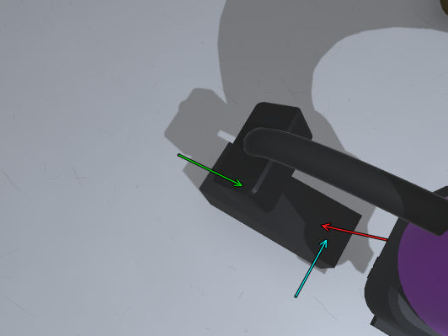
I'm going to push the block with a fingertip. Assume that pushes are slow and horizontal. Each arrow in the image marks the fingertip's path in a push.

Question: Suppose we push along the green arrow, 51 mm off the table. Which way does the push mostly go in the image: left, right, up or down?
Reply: right

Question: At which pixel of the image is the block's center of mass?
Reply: (277, 209)

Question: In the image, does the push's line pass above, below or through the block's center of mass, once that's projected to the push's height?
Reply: Through it

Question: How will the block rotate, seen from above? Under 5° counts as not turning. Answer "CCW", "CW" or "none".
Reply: none
